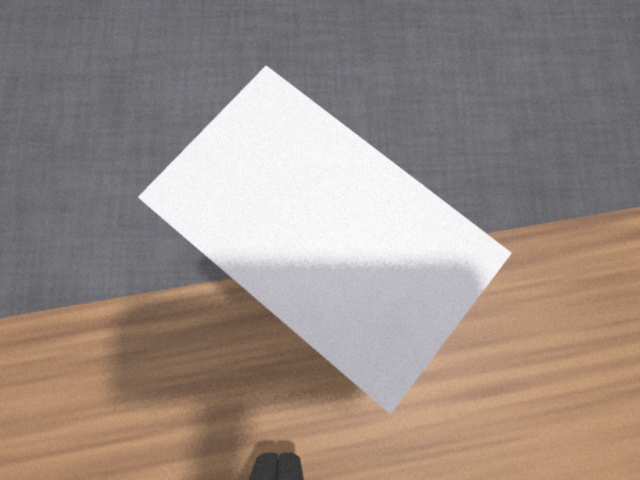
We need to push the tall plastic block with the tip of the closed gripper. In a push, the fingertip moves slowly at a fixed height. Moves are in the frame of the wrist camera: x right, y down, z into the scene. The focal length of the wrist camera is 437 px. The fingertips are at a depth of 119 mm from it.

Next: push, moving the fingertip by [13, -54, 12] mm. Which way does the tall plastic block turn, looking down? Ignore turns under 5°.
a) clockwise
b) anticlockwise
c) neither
b
